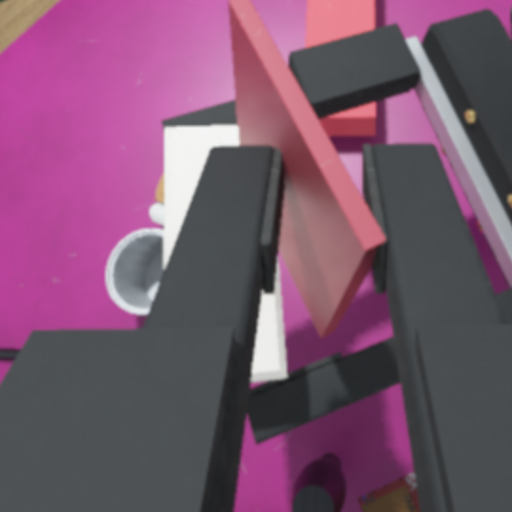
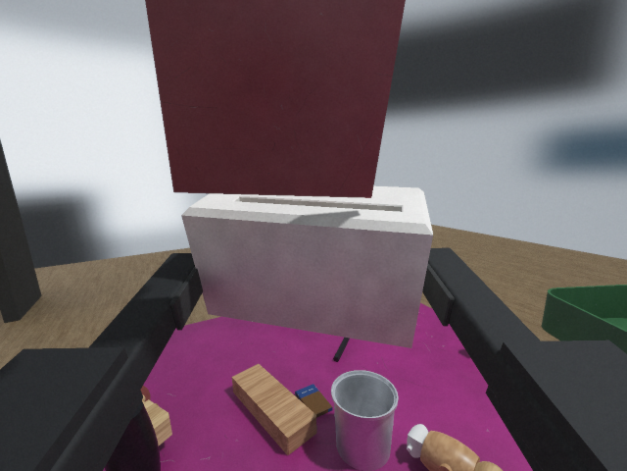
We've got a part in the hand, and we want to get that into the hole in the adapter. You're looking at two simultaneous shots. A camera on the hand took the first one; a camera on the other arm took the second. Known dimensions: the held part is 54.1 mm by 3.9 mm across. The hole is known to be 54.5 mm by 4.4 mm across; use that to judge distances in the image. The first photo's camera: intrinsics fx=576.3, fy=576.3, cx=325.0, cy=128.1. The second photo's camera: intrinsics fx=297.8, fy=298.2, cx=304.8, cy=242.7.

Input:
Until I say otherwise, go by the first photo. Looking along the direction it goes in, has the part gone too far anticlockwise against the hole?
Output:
Yes
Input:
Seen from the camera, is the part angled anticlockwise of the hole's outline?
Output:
Yes
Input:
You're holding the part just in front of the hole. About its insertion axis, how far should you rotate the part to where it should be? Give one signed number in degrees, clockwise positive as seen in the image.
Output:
+20°
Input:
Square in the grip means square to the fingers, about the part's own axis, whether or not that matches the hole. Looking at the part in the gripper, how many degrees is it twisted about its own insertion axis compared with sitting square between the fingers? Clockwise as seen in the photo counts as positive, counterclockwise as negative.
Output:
-26°
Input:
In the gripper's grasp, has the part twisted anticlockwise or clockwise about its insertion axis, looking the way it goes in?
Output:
Anticlockwise
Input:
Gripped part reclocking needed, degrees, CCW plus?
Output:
-26°
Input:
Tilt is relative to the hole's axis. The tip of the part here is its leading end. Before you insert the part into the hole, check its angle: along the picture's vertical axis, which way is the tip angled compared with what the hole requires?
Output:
Down
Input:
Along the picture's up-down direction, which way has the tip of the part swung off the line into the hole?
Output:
Downward
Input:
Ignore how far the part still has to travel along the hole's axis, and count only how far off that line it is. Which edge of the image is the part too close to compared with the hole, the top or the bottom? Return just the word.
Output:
bottom
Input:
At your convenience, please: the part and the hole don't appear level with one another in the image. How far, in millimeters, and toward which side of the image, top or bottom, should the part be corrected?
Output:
Toward the top, 6 mm
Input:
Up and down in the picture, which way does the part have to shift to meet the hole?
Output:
Up
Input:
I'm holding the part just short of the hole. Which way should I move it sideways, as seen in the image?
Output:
Left.
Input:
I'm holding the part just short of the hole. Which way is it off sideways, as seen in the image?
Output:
Right.
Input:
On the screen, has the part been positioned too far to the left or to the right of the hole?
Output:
It has been positioned too far to the right.
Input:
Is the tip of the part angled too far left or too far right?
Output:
Too far right
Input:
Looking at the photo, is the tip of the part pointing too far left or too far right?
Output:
It's pointing too far right.
